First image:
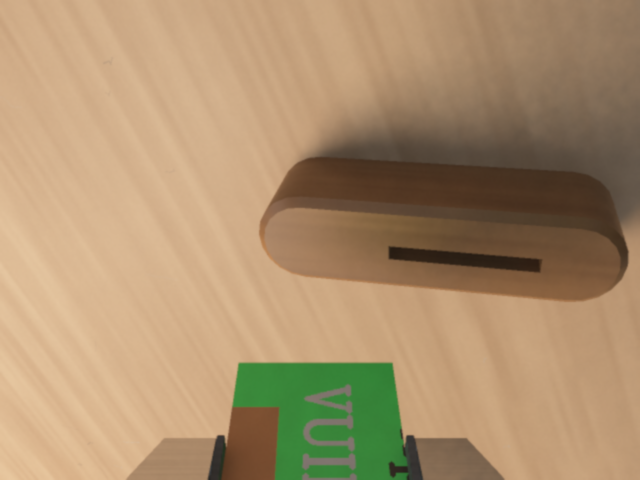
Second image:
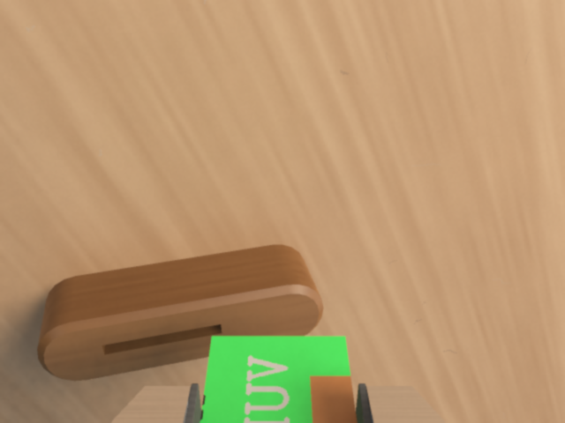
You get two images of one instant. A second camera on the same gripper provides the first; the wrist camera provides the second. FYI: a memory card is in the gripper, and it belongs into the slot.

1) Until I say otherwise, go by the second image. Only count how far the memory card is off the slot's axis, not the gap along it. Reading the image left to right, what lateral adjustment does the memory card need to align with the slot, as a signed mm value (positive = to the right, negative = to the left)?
-21.7 mm
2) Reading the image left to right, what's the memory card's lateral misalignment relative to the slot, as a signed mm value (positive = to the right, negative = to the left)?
+21.7 mm
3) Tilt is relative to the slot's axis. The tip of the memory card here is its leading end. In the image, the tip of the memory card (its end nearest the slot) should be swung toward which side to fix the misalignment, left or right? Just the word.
left
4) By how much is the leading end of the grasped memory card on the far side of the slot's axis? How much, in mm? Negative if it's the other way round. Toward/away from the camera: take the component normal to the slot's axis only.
-9.8
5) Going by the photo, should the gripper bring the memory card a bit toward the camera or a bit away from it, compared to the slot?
A bit away from the camera, 9.8 mm.
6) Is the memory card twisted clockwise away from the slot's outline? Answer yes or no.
Yes
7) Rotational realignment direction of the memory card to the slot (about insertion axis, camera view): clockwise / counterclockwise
counterclockwise
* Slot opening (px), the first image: (463, 259)
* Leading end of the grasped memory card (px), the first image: (315, 366)
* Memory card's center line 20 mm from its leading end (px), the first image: (315, 471)
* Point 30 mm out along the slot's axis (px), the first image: (454, 388)
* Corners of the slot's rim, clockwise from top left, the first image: (388, 246), (542, 259), (540, 272), (388, 259)
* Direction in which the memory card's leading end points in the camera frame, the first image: [0.00, -0.52, 0.85]
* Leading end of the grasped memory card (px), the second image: (278, 339)
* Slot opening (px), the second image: (163, 339)
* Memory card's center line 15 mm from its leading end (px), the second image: (278, 406)
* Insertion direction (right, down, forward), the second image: [-0.22, -0.50, 0.84]
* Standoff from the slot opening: 17.7 mm
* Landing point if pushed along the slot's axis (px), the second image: (259, 281)
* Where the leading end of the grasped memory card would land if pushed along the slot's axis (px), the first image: (337, 299)
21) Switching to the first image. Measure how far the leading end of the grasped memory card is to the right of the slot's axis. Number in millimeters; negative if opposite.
-19.5
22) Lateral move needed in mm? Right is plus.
19.5 mm
